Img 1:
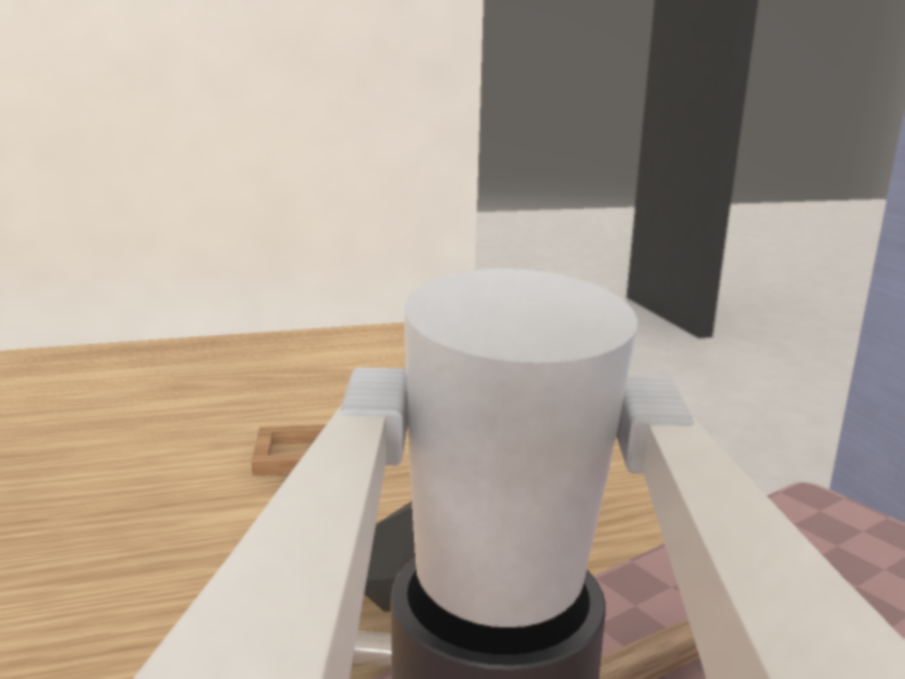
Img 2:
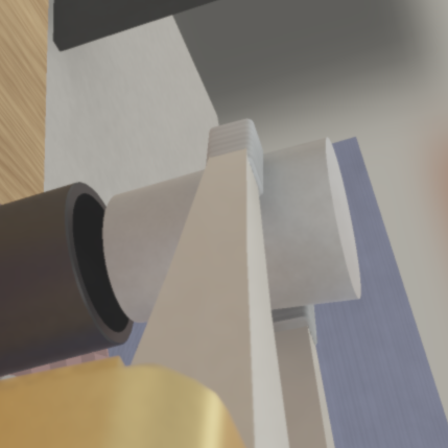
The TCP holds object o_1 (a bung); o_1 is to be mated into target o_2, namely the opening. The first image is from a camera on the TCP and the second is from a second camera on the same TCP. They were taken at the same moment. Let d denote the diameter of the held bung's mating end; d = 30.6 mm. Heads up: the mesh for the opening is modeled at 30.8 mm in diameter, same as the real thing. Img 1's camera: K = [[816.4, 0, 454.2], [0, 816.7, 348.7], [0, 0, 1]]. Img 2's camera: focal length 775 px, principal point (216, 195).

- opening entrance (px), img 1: (498, 592)
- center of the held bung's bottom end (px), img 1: (499, 564)
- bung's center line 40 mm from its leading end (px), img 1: (517, 345)
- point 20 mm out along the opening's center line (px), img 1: (503, 487)
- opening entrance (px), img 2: (103, 261)
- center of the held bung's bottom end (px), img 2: (130, 257)
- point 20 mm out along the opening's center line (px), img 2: (191, 237)
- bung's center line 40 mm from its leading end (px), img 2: (316, 222)
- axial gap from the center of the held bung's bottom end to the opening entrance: 6 mm
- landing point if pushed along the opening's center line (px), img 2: (102, 265)
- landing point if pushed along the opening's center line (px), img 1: (498, 596)
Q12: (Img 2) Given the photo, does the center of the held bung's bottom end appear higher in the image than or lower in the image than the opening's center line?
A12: lower
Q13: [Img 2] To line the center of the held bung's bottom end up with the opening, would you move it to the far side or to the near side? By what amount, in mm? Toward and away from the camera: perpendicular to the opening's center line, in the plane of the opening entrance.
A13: far side, 1 mm
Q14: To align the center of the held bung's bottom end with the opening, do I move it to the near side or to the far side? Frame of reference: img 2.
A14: far side
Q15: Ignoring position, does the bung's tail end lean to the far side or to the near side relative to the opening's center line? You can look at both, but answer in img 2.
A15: near side
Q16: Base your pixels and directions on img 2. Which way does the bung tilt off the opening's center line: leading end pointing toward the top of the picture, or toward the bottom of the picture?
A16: up
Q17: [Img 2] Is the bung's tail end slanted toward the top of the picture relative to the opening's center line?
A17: no
